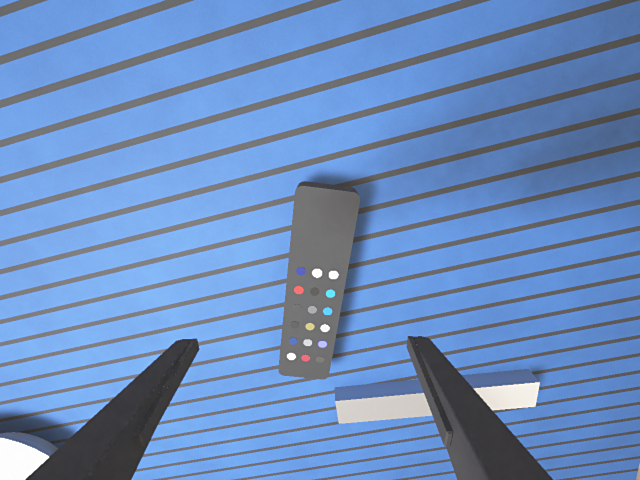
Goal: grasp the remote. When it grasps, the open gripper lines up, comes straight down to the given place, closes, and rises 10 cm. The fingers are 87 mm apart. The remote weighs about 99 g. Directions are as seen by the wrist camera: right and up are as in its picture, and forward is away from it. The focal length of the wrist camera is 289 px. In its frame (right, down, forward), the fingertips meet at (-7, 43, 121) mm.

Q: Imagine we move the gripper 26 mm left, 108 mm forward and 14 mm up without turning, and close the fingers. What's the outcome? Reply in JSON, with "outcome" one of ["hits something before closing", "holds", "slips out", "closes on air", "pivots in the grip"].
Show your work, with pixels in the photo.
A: Open fingertips: (223, 277) and (333, 275)
Their height above the table: 3 mm
Way in: a finger hits the remote at (336, 287).
Answer: {"outcome": "hits something before closing"}

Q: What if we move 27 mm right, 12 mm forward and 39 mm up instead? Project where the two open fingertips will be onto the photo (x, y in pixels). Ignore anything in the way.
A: (267, 249) and (457, 246)

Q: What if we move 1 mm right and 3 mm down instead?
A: (202, 351) and (409, 349)

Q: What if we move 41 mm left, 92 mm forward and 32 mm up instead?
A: (195, 256) and (312, 254)

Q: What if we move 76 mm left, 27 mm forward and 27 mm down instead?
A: (73, 375) and (242, 374)

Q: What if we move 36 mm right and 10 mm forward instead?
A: (287, 335) and (480, 333)

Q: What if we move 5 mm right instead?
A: (210, 343) and (418, 341)

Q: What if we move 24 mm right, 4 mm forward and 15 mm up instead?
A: (258, 304) and (460, 302)
